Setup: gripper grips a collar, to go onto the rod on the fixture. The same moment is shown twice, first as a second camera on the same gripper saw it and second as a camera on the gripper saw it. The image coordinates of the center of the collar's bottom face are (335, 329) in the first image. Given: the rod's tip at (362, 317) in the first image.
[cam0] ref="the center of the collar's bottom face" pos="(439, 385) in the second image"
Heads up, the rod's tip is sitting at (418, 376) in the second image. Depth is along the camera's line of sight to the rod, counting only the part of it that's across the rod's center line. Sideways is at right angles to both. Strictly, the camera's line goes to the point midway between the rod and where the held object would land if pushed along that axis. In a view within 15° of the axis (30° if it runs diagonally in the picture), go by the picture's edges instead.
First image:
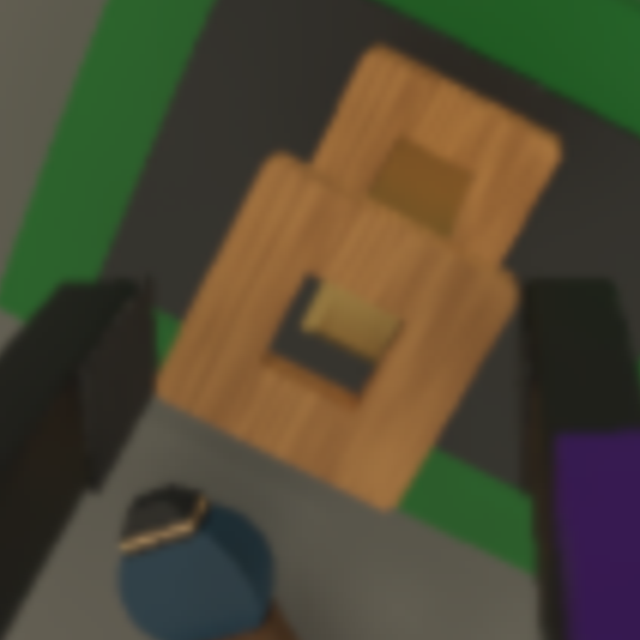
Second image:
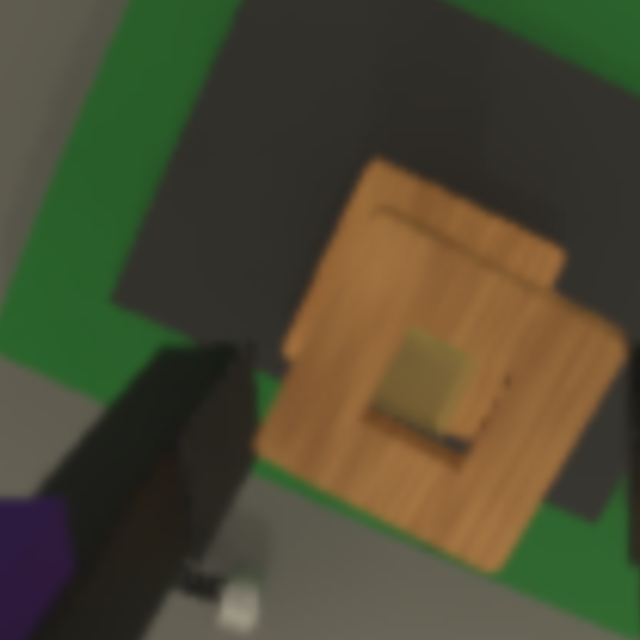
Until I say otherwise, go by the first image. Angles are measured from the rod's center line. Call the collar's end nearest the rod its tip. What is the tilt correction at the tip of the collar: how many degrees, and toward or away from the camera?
7° toward the camera
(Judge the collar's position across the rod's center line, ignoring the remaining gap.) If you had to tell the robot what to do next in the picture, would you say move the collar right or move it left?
I'd say move it right.
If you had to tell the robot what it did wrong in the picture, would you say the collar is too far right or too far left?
I'd say it's too far left.
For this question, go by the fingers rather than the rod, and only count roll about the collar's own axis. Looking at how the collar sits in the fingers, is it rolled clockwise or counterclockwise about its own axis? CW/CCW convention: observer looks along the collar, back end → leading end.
Clockwise
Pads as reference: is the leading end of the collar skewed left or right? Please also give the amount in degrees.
Hard to tell from this view: probably between 21° left and 14° right. A closer look or another angle would help.
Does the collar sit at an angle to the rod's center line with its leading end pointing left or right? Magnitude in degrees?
3° left
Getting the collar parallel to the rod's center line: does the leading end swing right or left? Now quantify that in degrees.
3° right
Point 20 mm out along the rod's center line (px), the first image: (327, 396)
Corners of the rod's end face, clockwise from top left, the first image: (345, 273), (407, 305), (378, 359), (317, 329)
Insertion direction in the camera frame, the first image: [0.10, -0.43, 0.89]
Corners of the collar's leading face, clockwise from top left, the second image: (377, 198), (629, 332), (498, 557), (259, 435)
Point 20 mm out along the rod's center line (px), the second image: (416, 422)
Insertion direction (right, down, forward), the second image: [-0.10, -0.26, 0.96]
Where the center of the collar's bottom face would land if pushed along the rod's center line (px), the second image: (439, 377)
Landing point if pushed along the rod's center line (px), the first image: (342, 315)
